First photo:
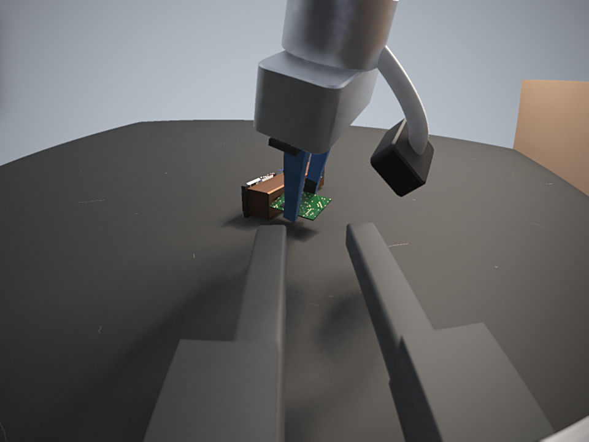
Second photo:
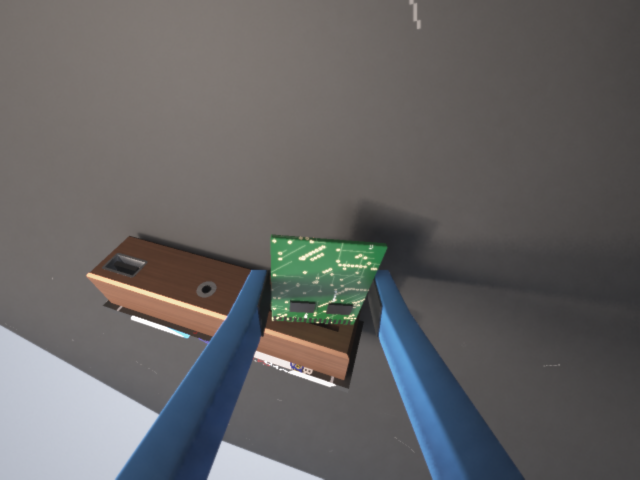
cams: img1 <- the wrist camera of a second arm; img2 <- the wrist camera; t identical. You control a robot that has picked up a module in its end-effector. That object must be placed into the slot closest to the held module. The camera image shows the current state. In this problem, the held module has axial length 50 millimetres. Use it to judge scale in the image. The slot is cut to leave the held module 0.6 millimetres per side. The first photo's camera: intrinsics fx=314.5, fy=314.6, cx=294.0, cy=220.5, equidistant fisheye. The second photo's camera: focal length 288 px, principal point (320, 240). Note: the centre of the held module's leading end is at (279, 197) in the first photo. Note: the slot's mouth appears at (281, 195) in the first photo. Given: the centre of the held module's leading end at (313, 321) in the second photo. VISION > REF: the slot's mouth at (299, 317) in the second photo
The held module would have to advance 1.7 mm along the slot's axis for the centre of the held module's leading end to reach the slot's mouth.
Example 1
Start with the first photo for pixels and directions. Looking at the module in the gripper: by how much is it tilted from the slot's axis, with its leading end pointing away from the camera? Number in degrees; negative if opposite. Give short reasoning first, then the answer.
Leading end at (279, 197)
30 mm back along its center line: (305, 204)
If it were straight, that would be at (306, 203)
The difference has a component of 1.2 px nearer to the camera
At about 0.46 px/mm, that's 1.2 / 0.46 = 2.6 mm
Its rear end leans asin(2.6 / 30) = 5° that way, so its leading end points further from the camera
Answer: 5

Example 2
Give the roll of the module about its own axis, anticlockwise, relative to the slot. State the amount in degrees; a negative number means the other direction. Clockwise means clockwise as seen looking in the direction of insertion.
17

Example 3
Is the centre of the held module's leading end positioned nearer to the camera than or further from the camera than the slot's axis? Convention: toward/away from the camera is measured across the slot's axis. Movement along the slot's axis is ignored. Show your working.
The first photo: leading end at (279, 197), slot at (281, 195)
The second photo: leading end at (313, 321), slot at (299, 317)
Let g be the gap along the axis, d the offset away from the first photo's camera, and s the offset downward in the first photo
s ≈ 1.9 mm
In the first photo it looks -1.6 mm out along the axis: 0.86 g + 0.5 d = -1.6
In the second photo it looks 5.5 mm across the axis (right is positive): -0.68 d + 0.73 s = 5.5
Solving: g = 1.7 mm, d = -6.0 mm
Answer: Nearer

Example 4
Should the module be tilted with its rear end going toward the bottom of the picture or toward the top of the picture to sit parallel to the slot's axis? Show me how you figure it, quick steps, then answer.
Leading end at (279, 197)
30 mm back along its center line: (305, 204)
If it were straight, that would be at (306, 203)
The difference has a component of 1.4 px toward the bottom of the picture
At about 1.06 px/mm, that's 1.4 / 1.06 = 1.3 mm
Its rear end leans asin(1.3 / 30) = 2° that way, so its leading end points toward the top of the picture
Answer: Up
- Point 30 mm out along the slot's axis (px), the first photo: (308, 201)
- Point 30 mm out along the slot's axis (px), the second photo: (296, 274)
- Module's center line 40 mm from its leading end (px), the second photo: (325, 261)
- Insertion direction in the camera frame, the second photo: [-0.02, 0.69, 0.73]
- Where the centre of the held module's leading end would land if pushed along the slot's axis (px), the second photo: (313, 322)
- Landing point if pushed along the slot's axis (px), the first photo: (278, 196)

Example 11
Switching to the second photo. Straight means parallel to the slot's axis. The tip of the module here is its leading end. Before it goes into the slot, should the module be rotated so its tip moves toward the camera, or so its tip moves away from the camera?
It should be rotated so its tip moves toward the camera.

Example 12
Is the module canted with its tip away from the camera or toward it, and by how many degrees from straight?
Tip away from the camera, 2°
